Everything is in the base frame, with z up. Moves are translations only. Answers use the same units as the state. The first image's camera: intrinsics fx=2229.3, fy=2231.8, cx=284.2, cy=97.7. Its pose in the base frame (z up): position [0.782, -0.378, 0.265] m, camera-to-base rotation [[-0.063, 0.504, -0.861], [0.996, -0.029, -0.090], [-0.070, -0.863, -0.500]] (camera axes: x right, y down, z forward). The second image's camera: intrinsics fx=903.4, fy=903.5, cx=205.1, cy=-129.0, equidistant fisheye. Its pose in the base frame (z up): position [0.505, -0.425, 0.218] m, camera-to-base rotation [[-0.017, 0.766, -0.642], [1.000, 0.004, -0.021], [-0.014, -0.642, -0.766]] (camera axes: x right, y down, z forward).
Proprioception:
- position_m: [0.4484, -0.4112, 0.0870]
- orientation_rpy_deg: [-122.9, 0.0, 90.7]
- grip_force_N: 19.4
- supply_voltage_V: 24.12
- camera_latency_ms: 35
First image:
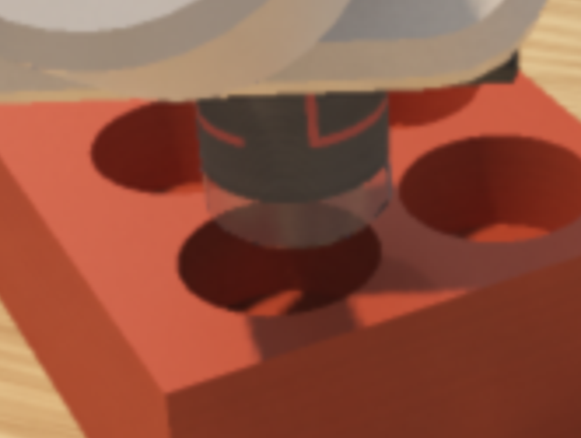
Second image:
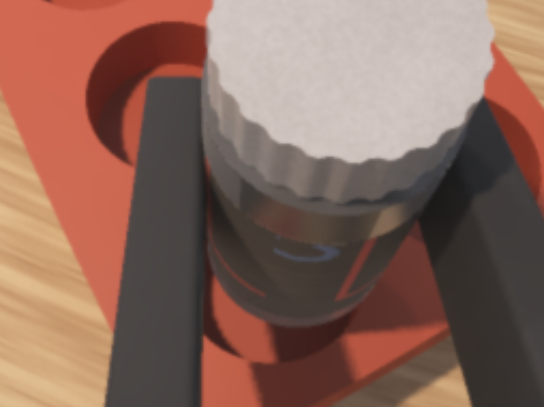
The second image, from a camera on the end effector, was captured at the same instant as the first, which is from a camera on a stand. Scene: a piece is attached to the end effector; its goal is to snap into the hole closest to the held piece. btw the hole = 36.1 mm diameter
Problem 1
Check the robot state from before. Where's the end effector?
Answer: [0.4484, -0.4112, 0.0870]
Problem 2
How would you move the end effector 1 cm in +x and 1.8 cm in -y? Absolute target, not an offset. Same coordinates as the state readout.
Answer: [0.4584, -0.4292, 0.0870]
